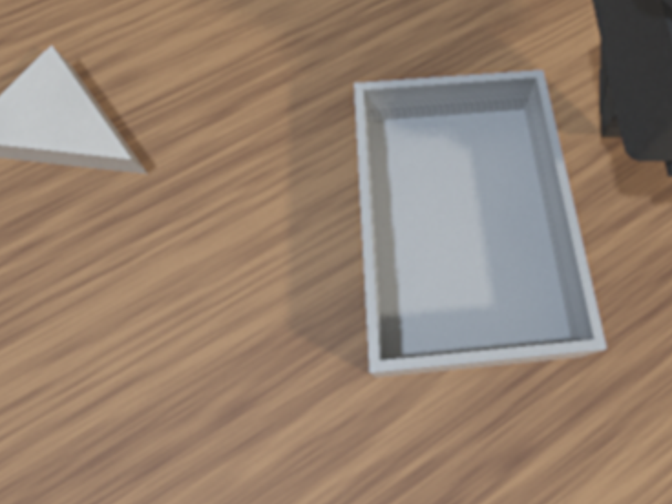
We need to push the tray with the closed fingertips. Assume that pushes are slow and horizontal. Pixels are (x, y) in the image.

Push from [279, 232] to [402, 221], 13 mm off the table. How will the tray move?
It slides along with almost no turn.

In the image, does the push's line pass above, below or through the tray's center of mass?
Through it

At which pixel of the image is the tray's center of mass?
[462, 219]

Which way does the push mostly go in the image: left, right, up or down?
right
